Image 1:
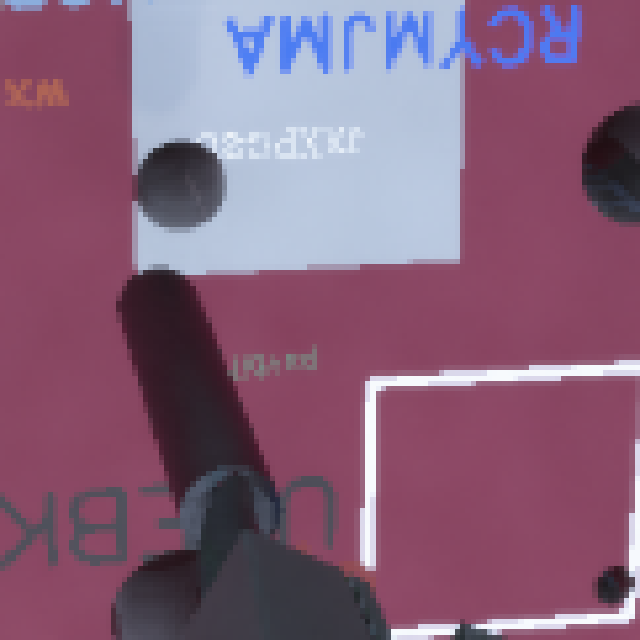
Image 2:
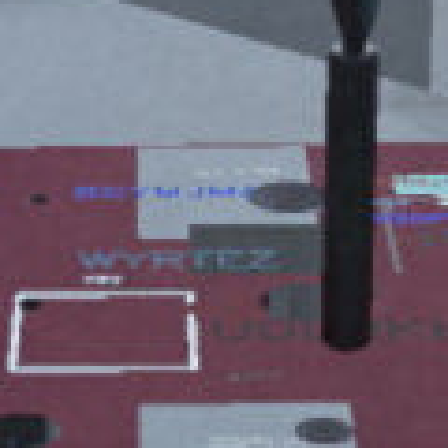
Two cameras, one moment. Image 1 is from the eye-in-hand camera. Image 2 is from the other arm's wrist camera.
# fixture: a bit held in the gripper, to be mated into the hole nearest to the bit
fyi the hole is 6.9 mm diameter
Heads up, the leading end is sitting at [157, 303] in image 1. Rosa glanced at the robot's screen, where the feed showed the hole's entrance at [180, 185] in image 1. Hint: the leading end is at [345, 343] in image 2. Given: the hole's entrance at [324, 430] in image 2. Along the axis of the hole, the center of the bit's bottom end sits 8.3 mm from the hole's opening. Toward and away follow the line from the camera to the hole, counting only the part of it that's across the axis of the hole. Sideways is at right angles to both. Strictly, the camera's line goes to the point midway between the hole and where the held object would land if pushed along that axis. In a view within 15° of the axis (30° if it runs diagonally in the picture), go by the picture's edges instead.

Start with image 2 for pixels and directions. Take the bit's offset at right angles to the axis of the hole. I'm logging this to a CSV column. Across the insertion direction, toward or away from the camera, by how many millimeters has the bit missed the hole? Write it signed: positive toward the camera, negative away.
-6.4

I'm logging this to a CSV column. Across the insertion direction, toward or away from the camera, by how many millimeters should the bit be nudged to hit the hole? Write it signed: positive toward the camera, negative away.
6.4
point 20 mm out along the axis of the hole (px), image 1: [219, 272]
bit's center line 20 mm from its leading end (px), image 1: [194, 409]
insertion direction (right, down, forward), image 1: [-0.03, -0.33, 0.94]
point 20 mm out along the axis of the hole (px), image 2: [327, 274]
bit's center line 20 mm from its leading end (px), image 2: [349, 185]
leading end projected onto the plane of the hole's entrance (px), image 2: [344, 406]
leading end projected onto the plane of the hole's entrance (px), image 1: [144, 266]

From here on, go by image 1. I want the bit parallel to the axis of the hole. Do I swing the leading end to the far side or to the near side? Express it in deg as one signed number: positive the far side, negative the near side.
0
